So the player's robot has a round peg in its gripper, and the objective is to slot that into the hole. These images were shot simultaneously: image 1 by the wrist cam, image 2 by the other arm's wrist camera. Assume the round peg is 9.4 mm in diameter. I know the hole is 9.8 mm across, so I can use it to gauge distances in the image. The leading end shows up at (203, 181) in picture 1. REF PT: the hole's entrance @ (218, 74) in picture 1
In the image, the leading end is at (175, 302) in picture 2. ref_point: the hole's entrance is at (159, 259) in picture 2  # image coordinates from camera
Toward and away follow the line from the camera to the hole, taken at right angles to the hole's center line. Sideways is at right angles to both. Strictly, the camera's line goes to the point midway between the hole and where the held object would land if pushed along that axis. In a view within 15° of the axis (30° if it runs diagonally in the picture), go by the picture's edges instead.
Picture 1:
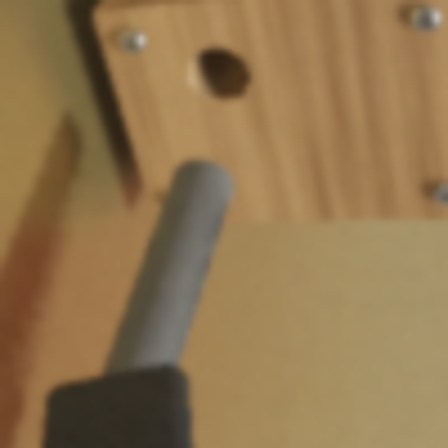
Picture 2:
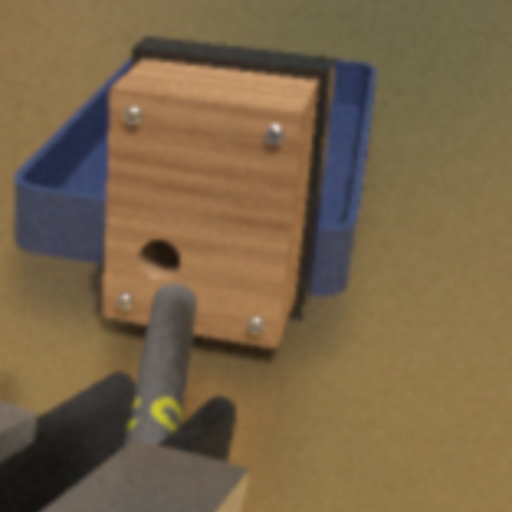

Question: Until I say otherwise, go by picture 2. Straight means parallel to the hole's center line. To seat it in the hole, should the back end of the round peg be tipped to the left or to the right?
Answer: left
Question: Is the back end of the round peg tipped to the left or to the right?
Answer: right
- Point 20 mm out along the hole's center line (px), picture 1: (187, 139)
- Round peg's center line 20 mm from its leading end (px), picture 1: (170, 280)
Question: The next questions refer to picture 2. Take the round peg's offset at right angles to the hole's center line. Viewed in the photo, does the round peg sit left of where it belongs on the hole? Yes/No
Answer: No
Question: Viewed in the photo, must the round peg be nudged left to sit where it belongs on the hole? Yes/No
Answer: Yes
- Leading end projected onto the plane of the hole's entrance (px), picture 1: (230, 120)
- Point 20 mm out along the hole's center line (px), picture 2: (133, 299)
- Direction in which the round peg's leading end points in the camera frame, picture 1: [0.27, -0.84, 0.47]
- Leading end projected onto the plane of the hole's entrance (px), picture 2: (196, 265)
